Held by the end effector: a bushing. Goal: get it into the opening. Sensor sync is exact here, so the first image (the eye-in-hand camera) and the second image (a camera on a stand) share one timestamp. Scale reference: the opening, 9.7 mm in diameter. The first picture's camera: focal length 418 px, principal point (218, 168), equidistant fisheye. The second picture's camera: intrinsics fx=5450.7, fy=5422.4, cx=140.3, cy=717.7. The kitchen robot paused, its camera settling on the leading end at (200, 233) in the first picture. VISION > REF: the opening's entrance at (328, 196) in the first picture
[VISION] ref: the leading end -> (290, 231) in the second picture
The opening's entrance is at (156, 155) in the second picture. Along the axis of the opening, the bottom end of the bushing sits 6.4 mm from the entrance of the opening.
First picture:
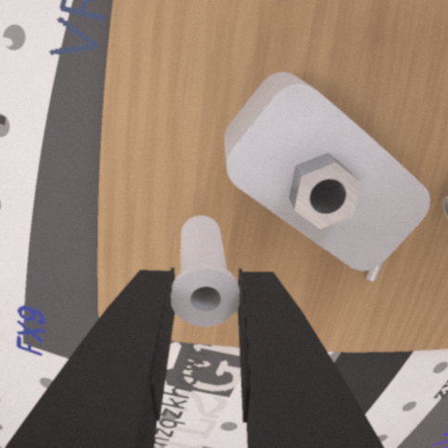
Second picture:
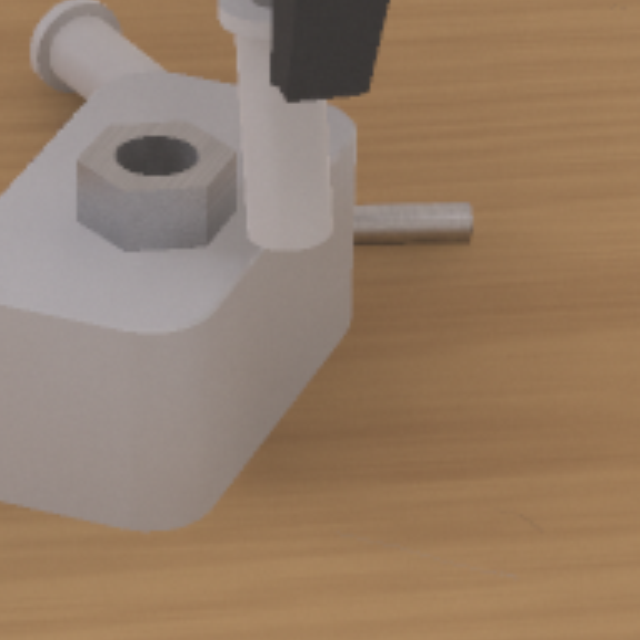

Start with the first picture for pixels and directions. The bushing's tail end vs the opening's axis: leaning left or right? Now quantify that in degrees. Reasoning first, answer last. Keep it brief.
Leading end at (200, 233)
20 mm back along its center line: (203, 276)
If it were straight, that would be at (197, 281)
The difference has a component of 7.4 px right
At about 5.0 px/mm, that's 7.4 / 5.0 = 1.5 mm
Its tail end leans asin(1.5 / 20) = 4° that way, so its leading end points left
=> 4° right
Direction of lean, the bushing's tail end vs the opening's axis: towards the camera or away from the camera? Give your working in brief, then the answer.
Leading end at (200, 233)
20 mm back along its center line: (203, 276)
If it were straight, that would be at (197, 281)
The difference has a component of 3.5 px towards the camera
At about 4.25 px/mm, that's 3.5 / 4.25 = 0.8 mm
Its tail end leans asin(0.8 / 20) = 2° that way, so its leading end points away from the camera
=> towards
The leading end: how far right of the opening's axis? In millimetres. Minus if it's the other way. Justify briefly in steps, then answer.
Leading end at (200, 233), opening at (328, 196)
Gap along the axis ≈ 6.4 mm
Pushed straight in, it lands at (201, 221)
Its miss has a component of 129.7 px left
Scale that way ≈ 3.98 px/mm
Offset = 129.7 / 3.98 = 32.6 mm
=> -32.6
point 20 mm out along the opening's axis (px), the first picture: (351, 234)
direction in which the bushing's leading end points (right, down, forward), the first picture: [-0.07, -0.28, 0.96]
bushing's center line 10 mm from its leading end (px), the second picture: (285, 148)
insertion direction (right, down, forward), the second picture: [-0.01, 0.83, 0.56]
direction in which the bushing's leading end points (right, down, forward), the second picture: [0.07, 0.85, 0.52]
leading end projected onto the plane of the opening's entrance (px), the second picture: (289, 282)
